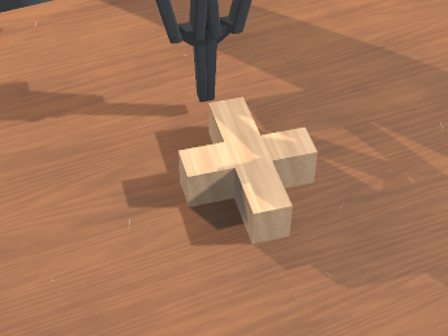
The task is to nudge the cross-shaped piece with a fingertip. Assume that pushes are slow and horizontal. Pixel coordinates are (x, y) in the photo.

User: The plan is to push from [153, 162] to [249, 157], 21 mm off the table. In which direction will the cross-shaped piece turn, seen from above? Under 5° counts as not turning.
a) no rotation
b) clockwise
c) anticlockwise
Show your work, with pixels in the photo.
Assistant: In the photo, it goes mostly right.
The center of mass is at [247, 166]. Projected to the push's height, it's at [247, 158].
The push's line passes through the center of mass.
Pushing right, through the center of mass, slides it with almost no turn.
Answer: a
